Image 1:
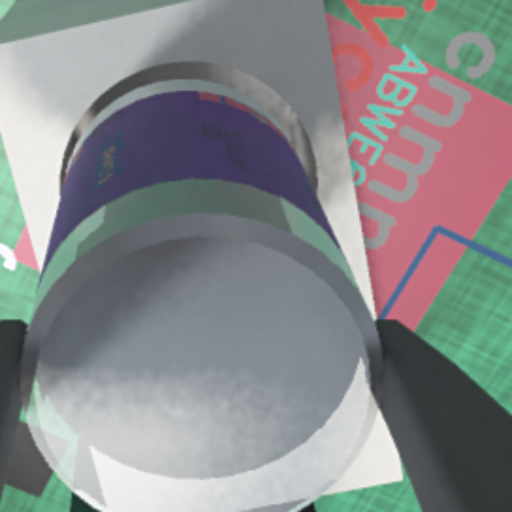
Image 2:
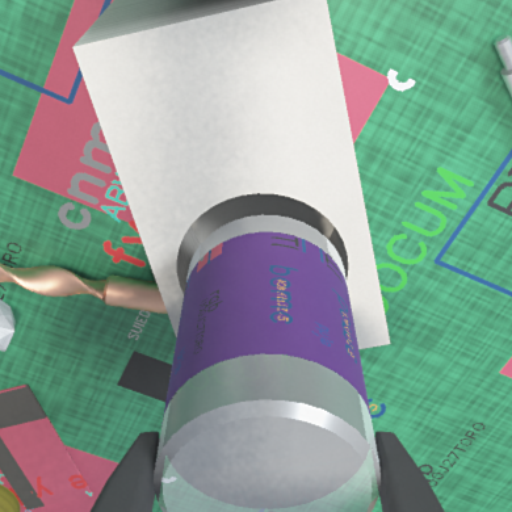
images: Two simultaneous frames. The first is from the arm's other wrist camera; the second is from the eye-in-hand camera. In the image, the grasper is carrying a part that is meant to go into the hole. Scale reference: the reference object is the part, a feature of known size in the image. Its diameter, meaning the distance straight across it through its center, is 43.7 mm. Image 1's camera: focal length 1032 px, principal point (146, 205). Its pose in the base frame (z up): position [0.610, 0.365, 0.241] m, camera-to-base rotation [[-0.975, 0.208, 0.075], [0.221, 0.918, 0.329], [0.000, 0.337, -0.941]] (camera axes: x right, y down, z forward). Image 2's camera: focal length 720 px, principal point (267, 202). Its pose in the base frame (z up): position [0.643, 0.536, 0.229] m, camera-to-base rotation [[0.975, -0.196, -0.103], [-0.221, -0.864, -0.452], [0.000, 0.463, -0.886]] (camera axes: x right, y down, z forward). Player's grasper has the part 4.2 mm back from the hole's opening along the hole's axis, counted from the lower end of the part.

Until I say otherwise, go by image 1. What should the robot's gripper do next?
It's lined up and straight, so guide it straight in.
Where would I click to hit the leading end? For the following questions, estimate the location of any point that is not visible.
(183, 193)
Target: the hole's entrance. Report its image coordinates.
(188, 189)
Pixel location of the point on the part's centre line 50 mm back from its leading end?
(194, 310)
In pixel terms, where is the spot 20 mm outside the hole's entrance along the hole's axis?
(193, 227)
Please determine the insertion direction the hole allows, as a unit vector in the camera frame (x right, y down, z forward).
[0.00, -0.34, 0.94]
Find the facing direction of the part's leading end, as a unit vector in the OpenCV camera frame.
[0.00, -0.34, 0.94]
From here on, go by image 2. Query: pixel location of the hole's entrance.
(262, 269)
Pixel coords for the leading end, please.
(266, 280)
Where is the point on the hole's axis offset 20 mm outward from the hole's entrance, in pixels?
(262, 312)
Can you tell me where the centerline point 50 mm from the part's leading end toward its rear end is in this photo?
(266, 408)
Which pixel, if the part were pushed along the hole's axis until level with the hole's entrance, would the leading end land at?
(266, 271)
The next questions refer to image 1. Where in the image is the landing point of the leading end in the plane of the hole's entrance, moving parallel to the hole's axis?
(182, 185)
